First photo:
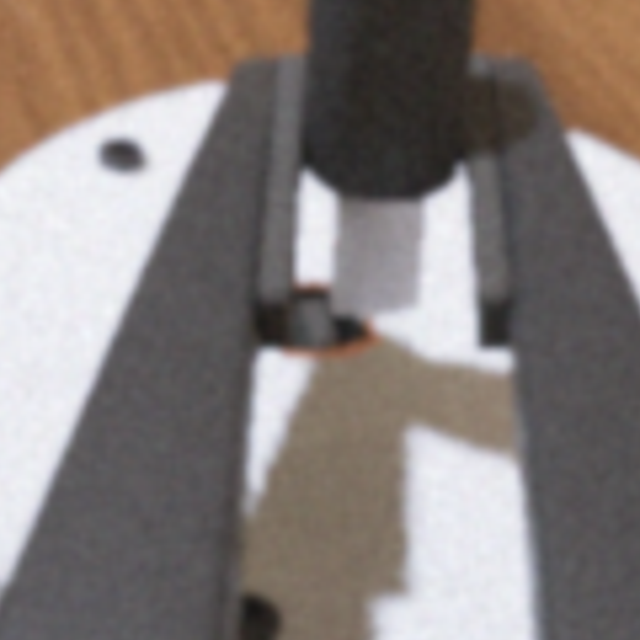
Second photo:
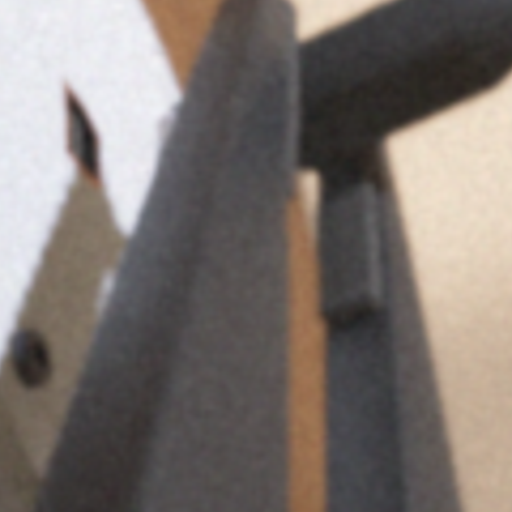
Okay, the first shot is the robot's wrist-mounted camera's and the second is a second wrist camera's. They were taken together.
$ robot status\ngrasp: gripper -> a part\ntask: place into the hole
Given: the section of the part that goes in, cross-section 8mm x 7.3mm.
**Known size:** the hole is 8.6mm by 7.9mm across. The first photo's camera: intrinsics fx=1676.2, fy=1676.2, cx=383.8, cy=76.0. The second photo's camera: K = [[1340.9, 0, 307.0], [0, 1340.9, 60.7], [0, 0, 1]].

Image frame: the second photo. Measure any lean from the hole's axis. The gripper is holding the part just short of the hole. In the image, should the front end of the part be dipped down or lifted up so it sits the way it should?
up
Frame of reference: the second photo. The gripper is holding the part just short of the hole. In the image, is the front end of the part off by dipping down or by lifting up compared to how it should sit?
down
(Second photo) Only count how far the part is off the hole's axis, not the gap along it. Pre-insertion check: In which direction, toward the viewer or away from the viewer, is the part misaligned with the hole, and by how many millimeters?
Toward the viewer, 2.8 mm
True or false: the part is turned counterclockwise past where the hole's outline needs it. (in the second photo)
False
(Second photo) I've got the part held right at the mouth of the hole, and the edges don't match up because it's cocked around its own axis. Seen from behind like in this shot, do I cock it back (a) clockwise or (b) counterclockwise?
b
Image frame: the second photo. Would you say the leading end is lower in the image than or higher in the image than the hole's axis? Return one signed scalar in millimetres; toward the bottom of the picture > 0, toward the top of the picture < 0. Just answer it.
5.7
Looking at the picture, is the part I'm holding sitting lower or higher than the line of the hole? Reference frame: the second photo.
lower
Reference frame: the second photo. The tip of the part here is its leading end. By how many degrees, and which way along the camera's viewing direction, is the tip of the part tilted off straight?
4° away from the camera
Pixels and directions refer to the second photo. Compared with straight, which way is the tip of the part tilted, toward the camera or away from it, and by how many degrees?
Away from the camera, 4°
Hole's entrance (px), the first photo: x=320, y=317
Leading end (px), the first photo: x=374, y=287
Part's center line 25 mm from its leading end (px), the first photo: x=390, y=23
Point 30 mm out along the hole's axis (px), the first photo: x=387, y=28
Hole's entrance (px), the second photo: x=83, y=137
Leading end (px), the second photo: x=172, y=169
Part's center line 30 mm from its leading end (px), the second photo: x=445, y=42
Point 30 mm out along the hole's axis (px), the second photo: x=360, y=49
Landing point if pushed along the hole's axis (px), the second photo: x=91, y=194
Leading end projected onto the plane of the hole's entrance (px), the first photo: x=355, y=365
